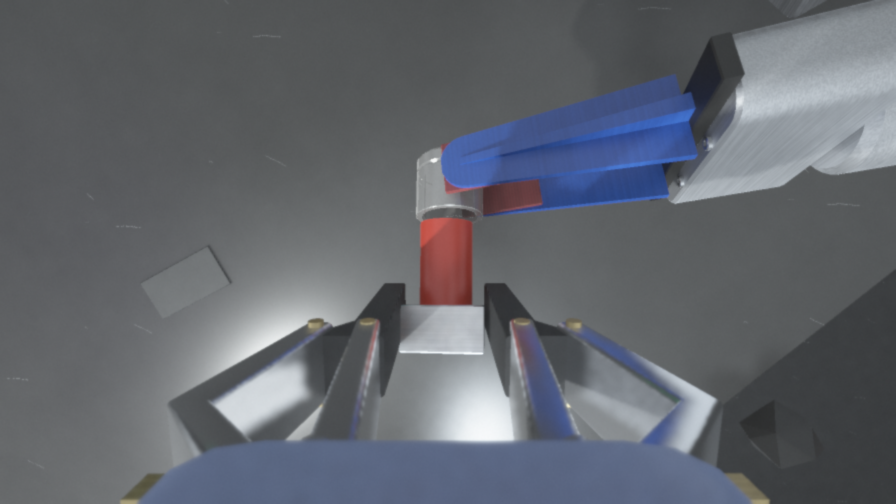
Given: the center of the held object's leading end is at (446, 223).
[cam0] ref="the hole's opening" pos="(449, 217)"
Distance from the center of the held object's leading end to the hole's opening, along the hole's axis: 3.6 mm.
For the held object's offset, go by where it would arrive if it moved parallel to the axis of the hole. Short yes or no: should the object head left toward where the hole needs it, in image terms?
No
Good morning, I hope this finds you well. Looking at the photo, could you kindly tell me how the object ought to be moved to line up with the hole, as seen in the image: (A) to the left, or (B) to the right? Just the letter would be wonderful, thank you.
B
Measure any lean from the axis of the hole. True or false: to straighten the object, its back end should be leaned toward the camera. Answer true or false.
true
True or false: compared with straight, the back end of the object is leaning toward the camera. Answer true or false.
false
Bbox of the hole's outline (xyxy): [423, 208, 475, 225]
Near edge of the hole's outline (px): (449, 208)
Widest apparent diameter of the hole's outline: 51 px
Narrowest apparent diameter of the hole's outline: 17 px
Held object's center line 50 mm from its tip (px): (445, 339)
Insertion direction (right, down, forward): [0.00, -0.97, 0.25]
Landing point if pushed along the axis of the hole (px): (446, 215)
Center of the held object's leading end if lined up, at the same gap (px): (449, 225)
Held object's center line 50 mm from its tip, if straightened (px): (446, 339)
